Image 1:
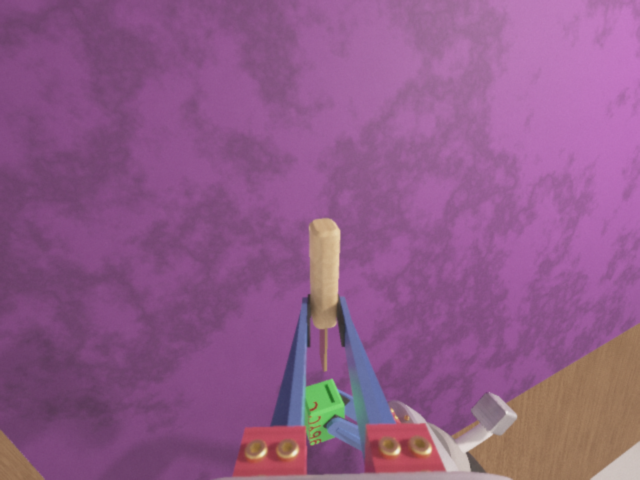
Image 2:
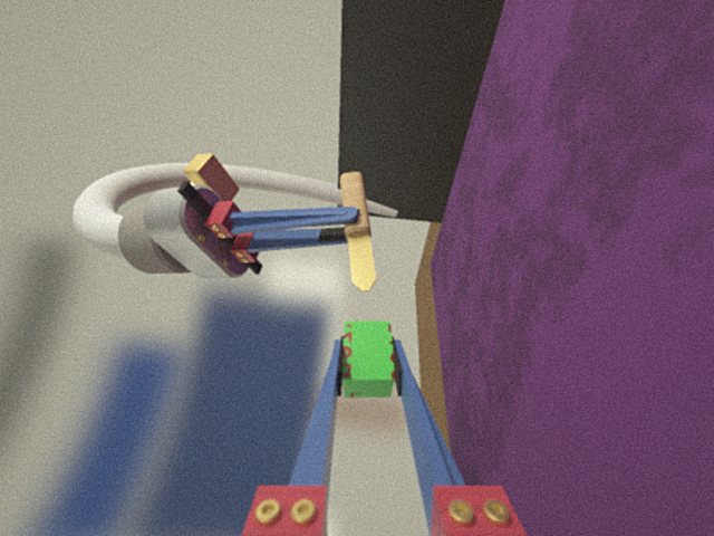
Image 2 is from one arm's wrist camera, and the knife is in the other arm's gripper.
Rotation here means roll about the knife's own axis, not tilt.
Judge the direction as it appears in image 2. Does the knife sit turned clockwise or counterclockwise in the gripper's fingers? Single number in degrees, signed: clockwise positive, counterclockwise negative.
+11.5

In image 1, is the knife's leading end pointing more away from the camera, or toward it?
Away

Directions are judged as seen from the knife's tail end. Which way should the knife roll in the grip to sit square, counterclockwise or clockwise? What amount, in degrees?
Clockwise, 11.5 degrees
